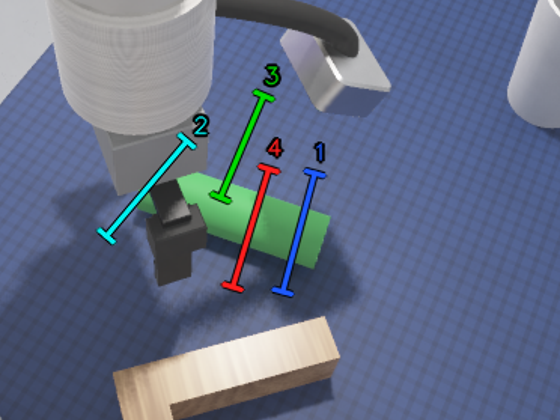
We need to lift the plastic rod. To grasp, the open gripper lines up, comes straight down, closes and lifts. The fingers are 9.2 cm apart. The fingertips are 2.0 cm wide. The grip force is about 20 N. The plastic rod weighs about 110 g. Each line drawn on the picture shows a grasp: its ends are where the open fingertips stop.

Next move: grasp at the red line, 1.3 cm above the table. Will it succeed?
Yes.
